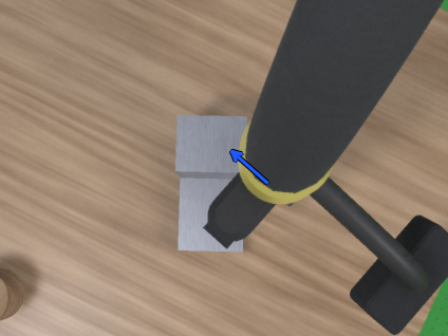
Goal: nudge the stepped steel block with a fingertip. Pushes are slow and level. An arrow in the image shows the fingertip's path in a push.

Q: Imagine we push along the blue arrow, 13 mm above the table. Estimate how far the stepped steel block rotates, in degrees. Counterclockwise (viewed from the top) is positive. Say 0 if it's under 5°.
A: 25
